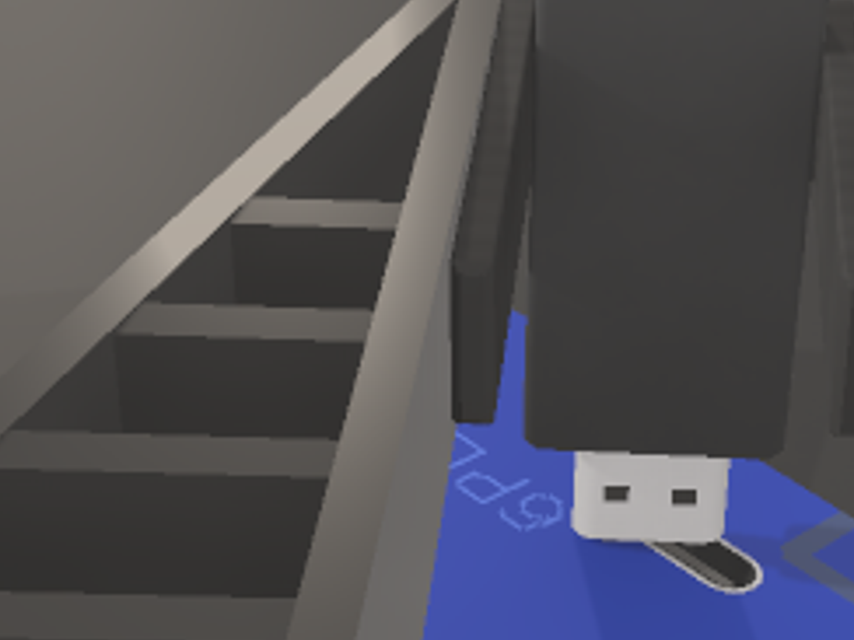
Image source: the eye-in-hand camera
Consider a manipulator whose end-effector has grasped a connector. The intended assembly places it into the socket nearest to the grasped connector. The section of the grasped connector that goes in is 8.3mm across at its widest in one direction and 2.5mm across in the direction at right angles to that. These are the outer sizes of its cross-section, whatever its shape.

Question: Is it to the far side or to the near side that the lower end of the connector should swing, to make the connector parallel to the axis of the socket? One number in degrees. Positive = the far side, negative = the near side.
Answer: -4
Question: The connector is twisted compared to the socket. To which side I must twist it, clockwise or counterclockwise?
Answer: Clockwise
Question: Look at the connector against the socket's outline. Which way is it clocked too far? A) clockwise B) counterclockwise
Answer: B
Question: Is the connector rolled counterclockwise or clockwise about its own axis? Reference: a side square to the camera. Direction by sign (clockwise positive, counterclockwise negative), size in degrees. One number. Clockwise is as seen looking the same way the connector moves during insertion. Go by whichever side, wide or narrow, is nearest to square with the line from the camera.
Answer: -1
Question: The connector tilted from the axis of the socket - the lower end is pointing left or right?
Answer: Right
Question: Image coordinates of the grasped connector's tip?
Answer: [648, 529]
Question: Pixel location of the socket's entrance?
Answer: [688, 544]
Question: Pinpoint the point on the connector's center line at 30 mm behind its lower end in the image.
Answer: [679, 43]
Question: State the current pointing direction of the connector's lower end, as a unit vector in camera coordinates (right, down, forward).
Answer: [-0.09, 0.88, 0.46]
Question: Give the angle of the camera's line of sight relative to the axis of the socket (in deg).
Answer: 55°
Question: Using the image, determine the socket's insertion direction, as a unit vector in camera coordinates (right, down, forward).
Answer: [-0.21, 0.90, 0.39]
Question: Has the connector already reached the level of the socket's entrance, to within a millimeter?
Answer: Yes
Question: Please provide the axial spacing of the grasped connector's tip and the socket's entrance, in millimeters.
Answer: 1 mm
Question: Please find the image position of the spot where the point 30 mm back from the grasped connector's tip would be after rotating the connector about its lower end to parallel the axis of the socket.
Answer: [752, 36]
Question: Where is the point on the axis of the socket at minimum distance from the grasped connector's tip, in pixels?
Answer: [690, 535]
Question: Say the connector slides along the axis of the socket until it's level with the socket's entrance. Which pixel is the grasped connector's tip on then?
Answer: [646, 539]
